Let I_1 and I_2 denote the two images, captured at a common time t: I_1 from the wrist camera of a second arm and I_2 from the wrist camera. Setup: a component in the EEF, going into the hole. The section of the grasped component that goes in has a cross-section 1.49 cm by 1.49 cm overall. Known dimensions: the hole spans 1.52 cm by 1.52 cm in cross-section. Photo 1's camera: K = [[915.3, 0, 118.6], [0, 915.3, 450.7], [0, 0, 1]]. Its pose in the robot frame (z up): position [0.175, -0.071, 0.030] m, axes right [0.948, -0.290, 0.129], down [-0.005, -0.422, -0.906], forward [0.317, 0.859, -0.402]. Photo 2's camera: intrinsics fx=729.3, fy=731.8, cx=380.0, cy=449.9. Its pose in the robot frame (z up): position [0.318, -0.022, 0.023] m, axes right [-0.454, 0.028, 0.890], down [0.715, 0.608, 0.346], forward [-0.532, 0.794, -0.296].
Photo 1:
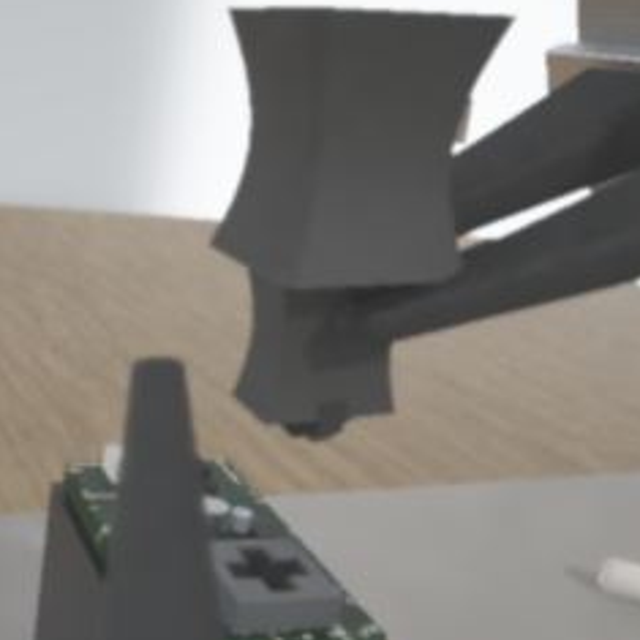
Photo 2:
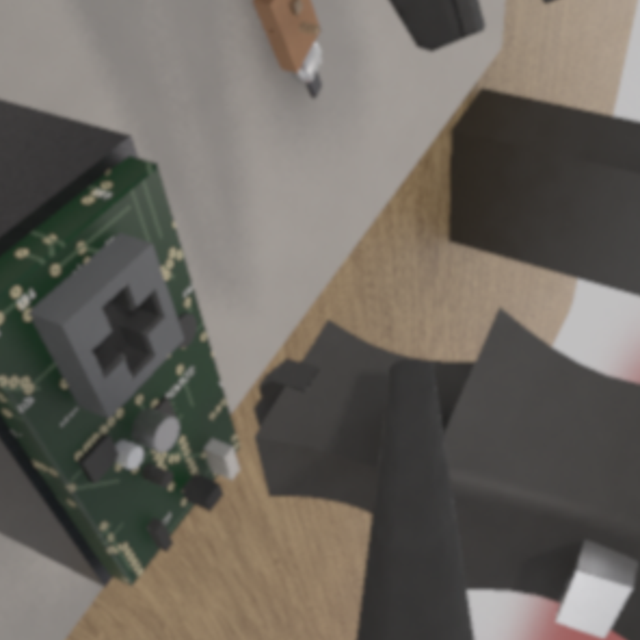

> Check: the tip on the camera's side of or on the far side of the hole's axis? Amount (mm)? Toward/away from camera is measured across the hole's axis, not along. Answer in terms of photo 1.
far side, 1.2 mm
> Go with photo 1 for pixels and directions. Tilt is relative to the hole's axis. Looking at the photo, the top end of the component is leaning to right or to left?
left
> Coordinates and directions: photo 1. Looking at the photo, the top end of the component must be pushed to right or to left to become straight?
right
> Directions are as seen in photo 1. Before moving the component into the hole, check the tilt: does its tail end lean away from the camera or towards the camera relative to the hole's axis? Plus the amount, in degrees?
towards, 2°
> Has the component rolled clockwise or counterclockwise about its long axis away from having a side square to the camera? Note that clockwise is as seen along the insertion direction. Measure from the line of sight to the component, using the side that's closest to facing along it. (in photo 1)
counterclockwise
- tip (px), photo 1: (307, 433)
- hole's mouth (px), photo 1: (267, 568)
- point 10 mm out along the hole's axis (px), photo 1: (277, 522)
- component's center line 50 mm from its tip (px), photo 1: (346, 144)
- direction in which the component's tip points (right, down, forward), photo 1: [-0.03, 0.91, 0.42]
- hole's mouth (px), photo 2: (130, 333)
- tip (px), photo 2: (265, 396)
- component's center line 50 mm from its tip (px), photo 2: (585, 492)
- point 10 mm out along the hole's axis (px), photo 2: (178, 351)
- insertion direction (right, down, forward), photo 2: [-0.89, -0.35, 0.30]
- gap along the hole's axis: 28.2 mm
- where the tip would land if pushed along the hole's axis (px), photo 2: (122, 341)
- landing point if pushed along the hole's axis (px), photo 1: (276, 567)
